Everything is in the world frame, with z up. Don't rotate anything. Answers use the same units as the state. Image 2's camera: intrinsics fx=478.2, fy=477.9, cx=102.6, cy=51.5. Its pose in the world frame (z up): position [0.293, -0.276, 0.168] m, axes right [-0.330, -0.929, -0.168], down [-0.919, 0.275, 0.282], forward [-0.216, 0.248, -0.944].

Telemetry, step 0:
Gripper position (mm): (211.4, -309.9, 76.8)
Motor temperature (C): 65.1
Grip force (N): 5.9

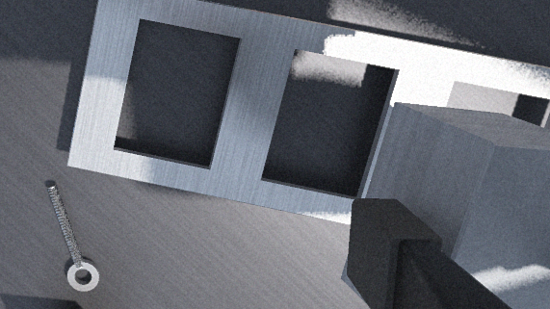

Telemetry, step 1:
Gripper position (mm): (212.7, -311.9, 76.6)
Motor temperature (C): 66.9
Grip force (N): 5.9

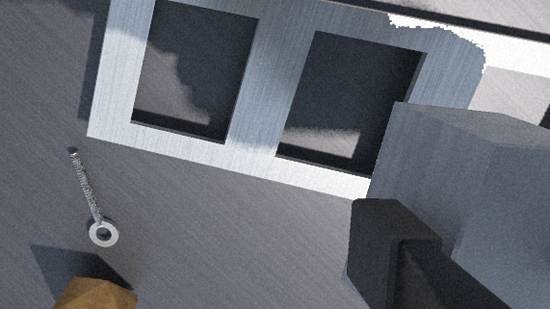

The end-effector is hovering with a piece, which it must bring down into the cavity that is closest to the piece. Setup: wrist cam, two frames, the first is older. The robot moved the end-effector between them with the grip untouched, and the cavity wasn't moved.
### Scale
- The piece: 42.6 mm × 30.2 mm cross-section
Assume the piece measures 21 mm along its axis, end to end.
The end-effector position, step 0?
(211.4, -309.9, 76.8)
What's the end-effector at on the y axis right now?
-311.9 mm
